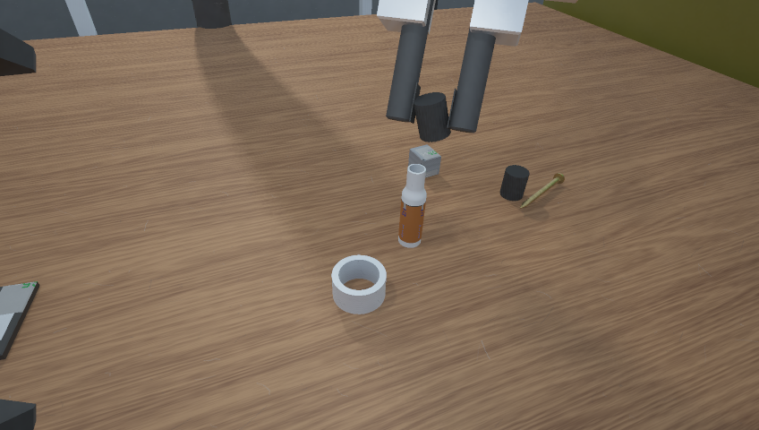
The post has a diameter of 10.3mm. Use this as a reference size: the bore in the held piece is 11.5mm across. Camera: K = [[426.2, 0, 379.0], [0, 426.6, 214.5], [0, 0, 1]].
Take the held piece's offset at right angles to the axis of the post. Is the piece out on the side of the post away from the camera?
Yes

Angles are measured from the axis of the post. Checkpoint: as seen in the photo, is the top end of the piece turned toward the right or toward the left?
left

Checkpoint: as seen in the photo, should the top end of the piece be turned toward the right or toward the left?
right
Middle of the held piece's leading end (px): (435, 134)
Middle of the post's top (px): (416, 168)
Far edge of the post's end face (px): (417, 163)
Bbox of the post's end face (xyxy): [407, 163, 426, 173]
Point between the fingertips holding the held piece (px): (429, 125)
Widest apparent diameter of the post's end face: 19 px
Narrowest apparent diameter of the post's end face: 10 px
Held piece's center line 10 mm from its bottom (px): (432, 117)
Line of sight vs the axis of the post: 57°
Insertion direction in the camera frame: [-0.03, 0.77, 0.63]
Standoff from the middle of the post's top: 19.3 mm
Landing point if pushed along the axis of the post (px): (431, 165)
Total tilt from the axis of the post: 15°
